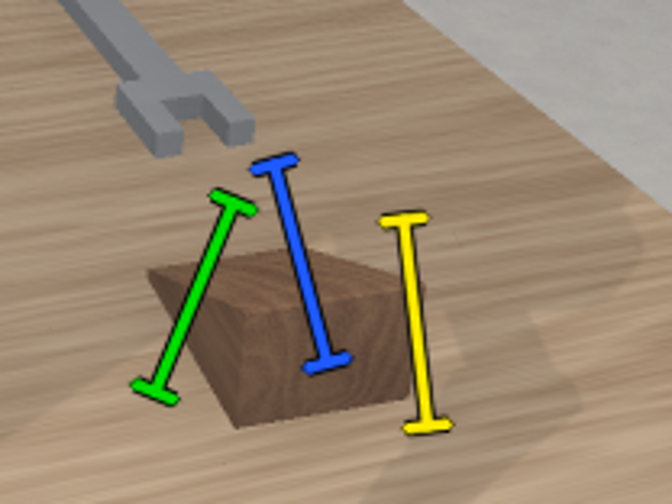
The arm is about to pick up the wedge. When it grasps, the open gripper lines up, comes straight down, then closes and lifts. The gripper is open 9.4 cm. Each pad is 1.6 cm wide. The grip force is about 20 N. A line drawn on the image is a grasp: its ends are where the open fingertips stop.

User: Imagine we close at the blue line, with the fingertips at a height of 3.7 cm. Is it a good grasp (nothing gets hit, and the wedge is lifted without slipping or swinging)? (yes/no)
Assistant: no
